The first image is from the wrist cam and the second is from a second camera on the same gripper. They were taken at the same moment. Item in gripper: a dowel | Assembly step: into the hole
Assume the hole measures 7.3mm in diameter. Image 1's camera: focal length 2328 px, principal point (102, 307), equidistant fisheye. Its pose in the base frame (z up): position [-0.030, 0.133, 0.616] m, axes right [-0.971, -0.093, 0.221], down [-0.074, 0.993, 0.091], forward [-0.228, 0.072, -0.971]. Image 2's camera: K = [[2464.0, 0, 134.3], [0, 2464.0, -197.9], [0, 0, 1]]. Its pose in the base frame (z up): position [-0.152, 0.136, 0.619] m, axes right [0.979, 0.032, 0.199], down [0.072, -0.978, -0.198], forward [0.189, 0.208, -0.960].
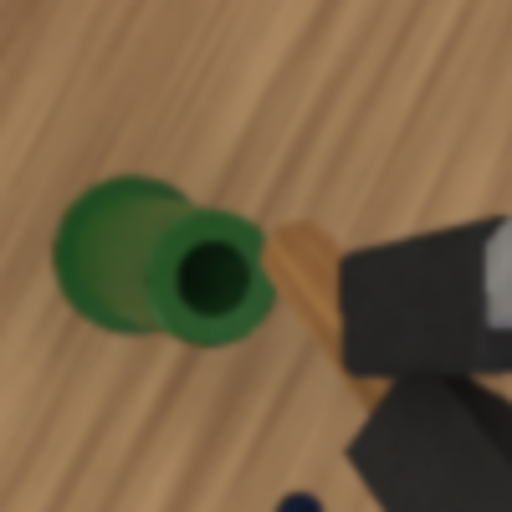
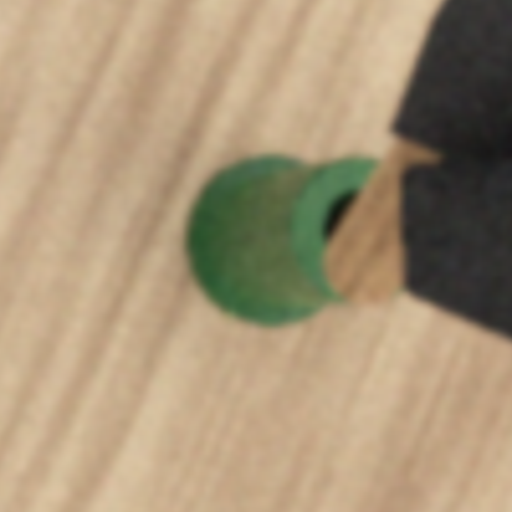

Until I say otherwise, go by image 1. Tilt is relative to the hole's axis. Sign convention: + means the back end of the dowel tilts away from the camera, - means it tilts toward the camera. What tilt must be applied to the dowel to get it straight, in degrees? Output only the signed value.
-6
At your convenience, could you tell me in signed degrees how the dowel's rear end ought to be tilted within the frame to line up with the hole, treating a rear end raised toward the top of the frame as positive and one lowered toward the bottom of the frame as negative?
+18°
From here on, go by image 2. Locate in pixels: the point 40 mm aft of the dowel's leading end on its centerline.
(496, 68)
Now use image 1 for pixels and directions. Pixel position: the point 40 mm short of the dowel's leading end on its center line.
(455, 461)
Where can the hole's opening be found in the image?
(213, 278)
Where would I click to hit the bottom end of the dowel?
(295, 250)
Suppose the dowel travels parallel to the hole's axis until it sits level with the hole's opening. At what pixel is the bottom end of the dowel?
(255, 241)
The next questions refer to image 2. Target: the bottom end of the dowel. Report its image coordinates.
(361, 270)
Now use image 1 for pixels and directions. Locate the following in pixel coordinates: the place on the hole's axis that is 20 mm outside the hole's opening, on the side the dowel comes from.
(276, 297)
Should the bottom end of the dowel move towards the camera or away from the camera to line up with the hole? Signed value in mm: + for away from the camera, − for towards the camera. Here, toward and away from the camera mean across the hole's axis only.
-3.1
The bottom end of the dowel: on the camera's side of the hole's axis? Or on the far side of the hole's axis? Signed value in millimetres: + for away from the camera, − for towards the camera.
3.1
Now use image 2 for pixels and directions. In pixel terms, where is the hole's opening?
(362, 229)
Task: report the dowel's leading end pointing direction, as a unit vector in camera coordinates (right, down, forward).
[-0.15, 0.51, 0.85]
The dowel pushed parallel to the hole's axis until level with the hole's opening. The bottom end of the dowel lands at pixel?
(320, 272)
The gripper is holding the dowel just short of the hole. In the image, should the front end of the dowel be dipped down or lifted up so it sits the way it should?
up
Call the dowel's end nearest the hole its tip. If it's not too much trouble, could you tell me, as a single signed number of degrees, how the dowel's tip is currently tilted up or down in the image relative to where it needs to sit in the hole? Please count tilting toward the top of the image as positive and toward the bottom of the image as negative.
-19°
